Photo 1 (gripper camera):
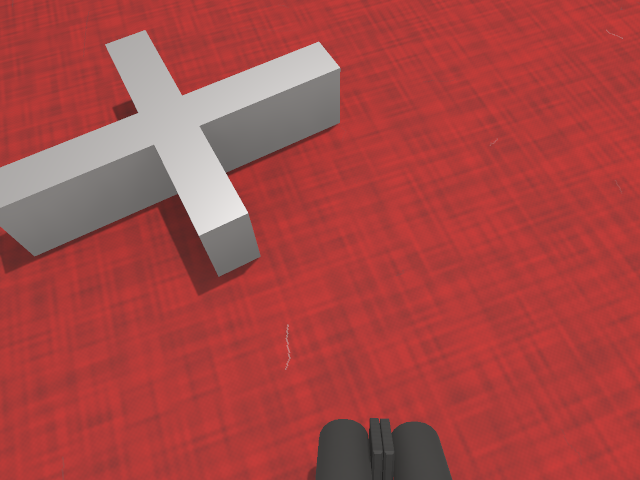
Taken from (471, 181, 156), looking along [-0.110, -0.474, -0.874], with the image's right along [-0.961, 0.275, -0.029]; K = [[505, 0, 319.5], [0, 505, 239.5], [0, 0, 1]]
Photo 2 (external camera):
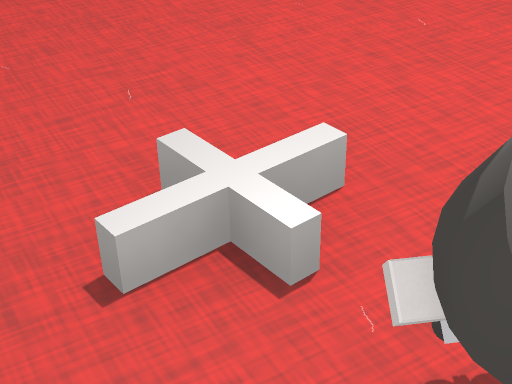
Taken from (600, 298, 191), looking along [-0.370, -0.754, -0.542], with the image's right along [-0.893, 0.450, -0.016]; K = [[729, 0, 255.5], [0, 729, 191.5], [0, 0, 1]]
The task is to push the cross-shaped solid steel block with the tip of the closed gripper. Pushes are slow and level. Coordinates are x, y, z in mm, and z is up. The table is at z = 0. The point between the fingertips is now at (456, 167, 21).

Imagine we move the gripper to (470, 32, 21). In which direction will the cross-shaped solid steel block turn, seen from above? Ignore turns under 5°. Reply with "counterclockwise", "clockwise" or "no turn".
counterclockwise

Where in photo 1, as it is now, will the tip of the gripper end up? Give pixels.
(224, 80)

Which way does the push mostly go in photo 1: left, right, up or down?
up

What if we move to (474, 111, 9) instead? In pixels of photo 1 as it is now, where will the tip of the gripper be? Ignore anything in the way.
(264, 281)
